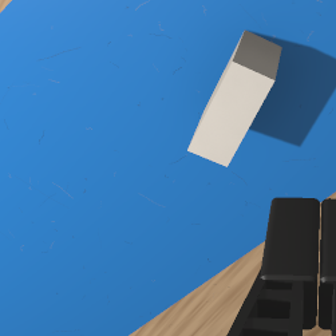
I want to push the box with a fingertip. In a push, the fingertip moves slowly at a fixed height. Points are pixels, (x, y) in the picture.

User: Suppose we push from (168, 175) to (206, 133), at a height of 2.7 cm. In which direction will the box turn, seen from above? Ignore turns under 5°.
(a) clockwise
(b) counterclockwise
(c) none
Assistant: c
